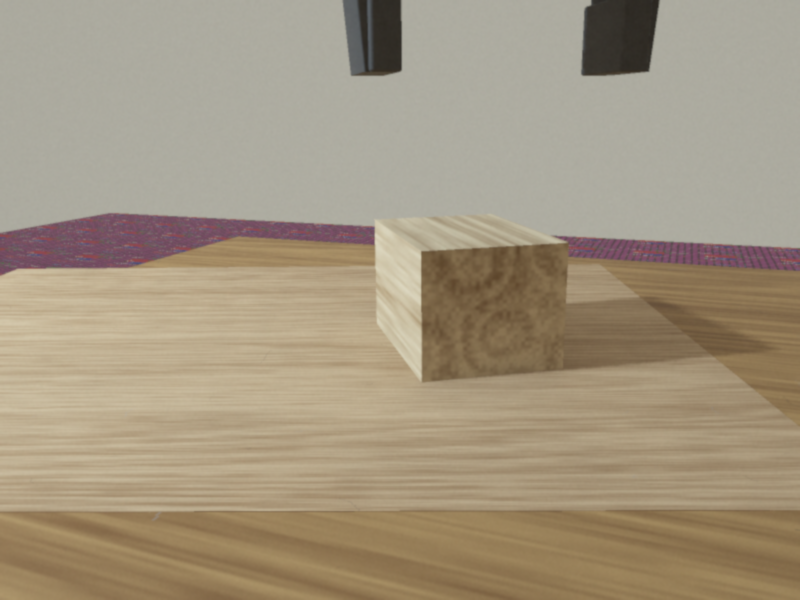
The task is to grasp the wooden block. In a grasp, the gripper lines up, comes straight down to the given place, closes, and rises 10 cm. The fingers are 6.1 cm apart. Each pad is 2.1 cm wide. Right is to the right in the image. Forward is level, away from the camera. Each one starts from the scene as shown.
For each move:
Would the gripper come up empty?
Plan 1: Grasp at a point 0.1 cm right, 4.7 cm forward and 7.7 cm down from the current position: No
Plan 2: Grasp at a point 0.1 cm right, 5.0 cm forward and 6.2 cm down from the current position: No
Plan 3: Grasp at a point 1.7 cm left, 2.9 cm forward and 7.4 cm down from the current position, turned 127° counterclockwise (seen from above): Yes
